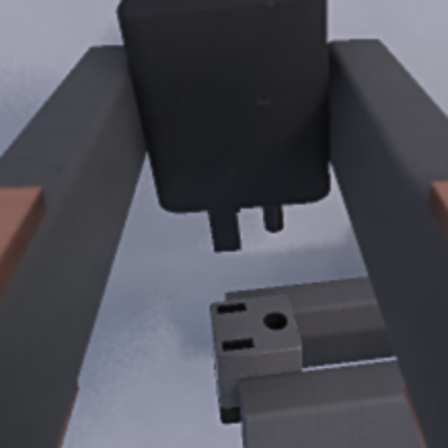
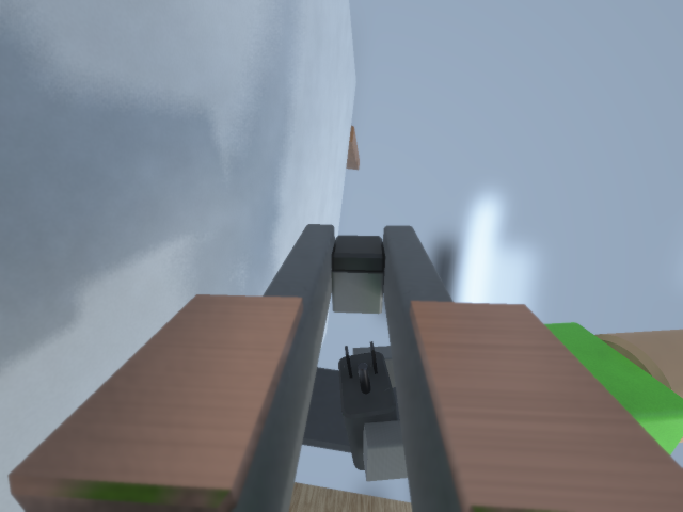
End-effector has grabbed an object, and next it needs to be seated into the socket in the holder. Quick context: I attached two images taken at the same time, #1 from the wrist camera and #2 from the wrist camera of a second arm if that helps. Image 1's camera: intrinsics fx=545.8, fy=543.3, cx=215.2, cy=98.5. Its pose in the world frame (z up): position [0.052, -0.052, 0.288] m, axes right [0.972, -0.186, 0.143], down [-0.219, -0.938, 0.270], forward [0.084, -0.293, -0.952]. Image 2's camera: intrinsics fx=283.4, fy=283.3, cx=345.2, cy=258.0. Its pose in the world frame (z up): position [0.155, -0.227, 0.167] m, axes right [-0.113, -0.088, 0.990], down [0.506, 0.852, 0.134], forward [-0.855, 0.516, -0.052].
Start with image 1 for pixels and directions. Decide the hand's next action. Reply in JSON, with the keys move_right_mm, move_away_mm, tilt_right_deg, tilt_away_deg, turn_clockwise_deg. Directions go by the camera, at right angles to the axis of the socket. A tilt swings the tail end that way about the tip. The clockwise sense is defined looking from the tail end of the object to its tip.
{"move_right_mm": 0.2, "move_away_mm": 2.1, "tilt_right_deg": 4, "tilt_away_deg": 8, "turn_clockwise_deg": -8}
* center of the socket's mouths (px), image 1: (253,323)
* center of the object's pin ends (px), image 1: (249,229)
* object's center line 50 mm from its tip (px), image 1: (227,38)
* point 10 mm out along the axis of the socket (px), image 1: (252,293)
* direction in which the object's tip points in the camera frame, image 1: [0.12, 0.86, 0.50]
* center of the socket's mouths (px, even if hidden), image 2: (357,298)
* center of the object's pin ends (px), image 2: (360,355)
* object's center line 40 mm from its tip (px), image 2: (368,409)
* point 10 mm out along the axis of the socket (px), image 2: (357,318)
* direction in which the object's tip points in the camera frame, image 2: [-0.13, -0.88, -0.46]
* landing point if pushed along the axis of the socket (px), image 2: (362,298)
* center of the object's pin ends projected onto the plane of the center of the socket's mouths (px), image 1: (253,329)
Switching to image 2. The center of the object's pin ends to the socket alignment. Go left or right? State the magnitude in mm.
left, 2.1 mm
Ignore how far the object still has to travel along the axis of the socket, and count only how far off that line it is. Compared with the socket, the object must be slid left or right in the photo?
Left
